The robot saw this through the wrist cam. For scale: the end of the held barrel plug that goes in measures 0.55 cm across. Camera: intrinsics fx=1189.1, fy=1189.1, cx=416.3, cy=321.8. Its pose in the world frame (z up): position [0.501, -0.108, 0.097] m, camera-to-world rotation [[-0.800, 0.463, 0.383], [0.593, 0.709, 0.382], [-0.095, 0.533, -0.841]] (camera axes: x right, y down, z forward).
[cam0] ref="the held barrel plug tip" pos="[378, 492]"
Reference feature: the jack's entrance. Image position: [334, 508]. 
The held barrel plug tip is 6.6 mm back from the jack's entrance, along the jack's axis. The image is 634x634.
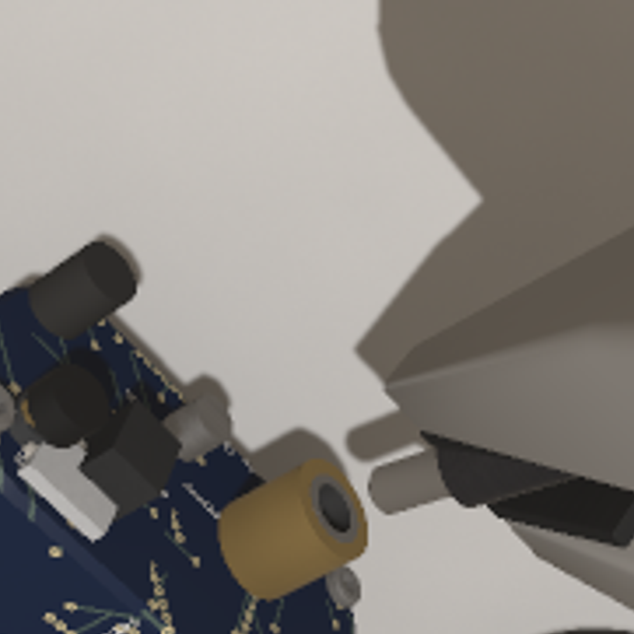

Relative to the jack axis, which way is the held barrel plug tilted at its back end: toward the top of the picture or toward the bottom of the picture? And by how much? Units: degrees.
Down, 8°
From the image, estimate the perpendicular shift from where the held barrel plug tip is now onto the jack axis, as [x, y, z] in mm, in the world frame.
[0.0, 0.0, -1.3]
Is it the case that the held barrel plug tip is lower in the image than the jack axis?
Yes
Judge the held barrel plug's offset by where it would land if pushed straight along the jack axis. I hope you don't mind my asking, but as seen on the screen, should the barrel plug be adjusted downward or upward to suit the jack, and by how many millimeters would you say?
Upward, 1 mm
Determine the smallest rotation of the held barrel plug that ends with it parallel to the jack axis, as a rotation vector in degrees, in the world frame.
[0, -10, 4]
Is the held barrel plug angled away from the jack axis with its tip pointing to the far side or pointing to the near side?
Far side
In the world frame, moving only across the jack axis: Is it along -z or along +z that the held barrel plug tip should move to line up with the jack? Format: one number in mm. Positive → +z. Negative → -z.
-1
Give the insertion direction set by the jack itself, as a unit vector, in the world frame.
[1.00, 0.00, 0.00]
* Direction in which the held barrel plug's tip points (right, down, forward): [-0.81, 0.32, 0.50]
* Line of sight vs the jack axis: 60°
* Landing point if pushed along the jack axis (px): [332, 516]
